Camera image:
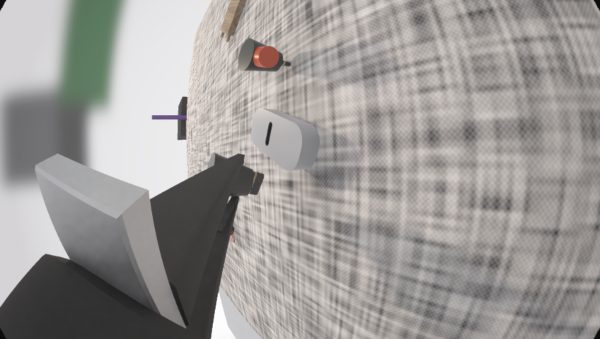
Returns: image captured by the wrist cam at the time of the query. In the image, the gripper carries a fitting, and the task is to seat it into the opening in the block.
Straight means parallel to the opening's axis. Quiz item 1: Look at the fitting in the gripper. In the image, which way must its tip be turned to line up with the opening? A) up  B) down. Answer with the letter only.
A

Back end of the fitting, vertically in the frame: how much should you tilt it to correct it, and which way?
14.9°, down

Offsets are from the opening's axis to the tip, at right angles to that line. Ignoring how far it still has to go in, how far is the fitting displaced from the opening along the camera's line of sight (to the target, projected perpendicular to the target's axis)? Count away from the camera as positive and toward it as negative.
-7.4 mm

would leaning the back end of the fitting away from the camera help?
no

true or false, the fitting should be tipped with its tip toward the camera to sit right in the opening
false

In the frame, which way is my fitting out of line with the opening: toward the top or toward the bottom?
bottom

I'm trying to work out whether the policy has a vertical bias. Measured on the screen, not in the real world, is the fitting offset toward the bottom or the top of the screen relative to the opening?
Bottom
